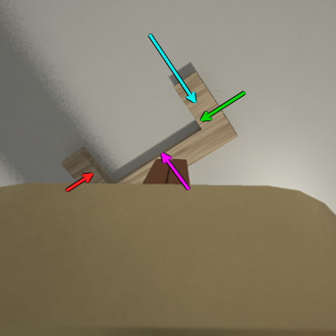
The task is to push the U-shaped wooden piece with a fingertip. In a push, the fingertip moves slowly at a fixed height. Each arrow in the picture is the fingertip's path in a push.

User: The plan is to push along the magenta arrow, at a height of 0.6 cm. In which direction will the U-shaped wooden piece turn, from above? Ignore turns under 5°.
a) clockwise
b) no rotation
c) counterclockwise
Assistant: c
